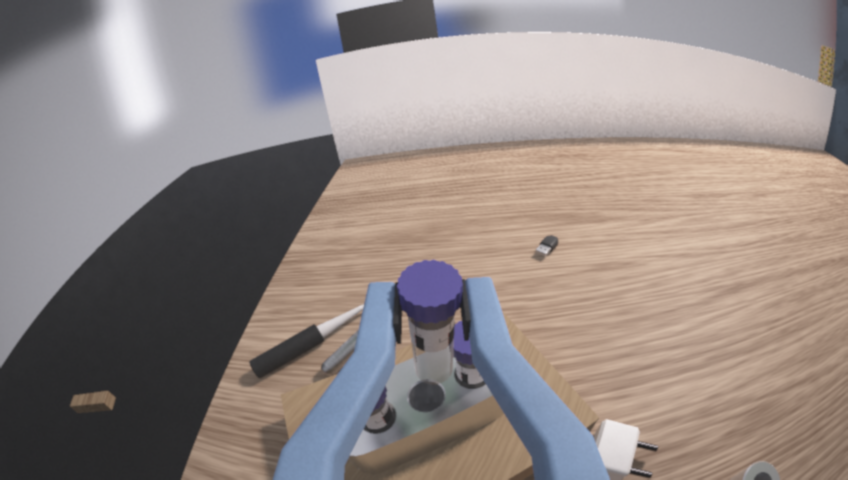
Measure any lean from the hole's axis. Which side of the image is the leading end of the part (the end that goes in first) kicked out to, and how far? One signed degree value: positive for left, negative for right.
4.2°
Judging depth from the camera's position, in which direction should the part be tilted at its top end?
Away from the camera's position
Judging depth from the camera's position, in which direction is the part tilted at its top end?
Toward the camera's position
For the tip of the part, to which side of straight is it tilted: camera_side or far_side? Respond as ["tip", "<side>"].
["tip", "far_side"]
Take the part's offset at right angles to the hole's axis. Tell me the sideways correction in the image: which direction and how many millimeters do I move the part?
Left, 6.6 mm
